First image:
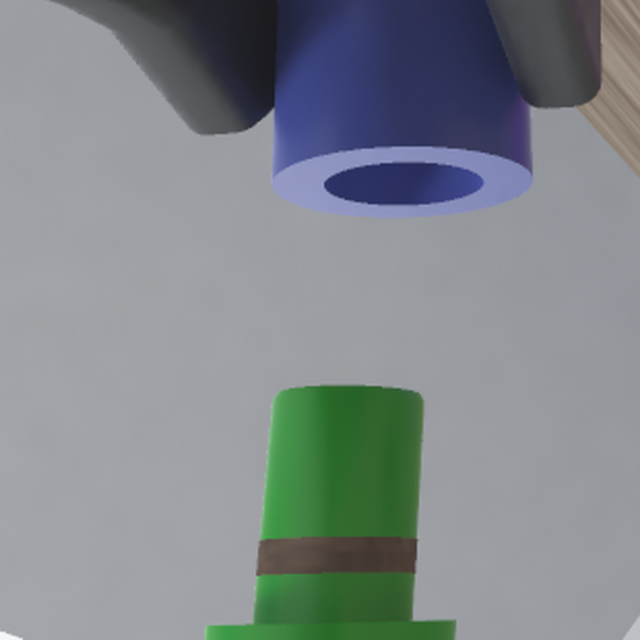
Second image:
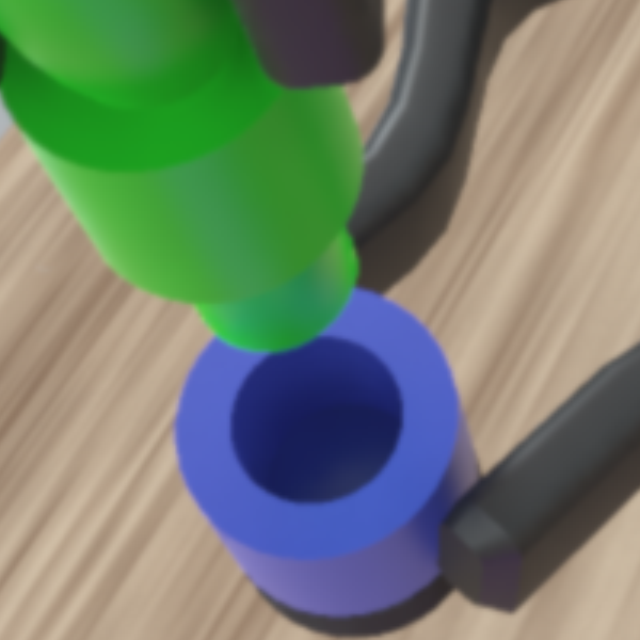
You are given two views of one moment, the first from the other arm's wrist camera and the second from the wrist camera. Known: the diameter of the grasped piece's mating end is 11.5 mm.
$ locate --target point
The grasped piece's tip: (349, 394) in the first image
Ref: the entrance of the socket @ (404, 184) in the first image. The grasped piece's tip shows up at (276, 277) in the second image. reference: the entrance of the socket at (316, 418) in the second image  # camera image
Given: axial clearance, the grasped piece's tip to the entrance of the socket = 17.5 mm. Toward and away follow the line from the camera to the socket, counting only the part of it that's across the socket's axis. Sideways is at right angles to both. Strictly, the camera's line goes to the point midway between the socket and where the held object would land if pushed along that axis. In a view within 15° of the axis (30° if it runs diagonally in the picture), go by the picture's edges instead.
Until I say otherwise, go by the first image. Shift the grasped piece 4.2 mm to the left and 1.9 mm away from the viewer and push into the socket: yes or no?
No. That move goes the wrong way. Tilt the grasped piece's rear end 3.3 degrees to the right, pivoting on its tip. Move the grasped piece 4.2 mm to the right and 1.9 mm away from the viewer. Then guide it straight in.
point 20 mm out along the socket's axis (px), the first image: (404, 428)
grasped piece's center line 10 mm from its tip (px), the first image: (340, 529)
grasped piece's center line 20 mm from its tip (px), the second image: (210, 148)
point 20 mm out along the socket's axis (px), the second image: (272, 327)
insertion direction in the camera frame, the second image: [0.01, 0.47, 0.88]
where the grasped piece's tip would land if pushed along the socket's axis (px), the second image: (313, 360)
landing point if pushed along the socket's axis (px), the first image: (353, 179)
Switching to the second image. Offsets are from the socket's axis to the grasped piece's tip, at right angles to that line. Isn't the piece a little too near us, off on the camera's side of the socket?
No
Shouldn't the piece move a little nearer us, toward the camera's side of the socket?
Yes
